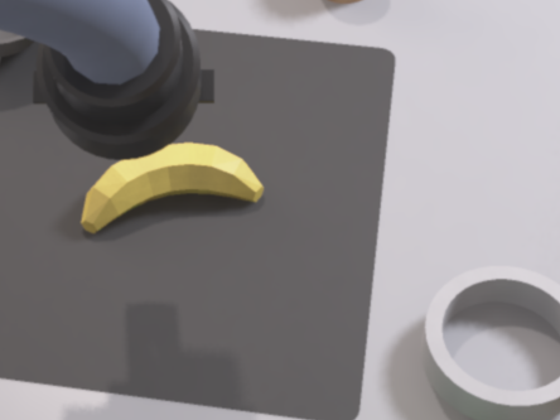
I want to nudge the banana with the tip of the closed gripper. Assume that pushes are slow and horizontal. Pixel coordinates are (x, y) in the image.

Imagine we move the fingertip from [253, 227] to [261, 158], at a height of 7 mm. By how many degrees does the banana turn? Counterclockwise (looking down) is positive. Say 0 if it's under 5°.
31
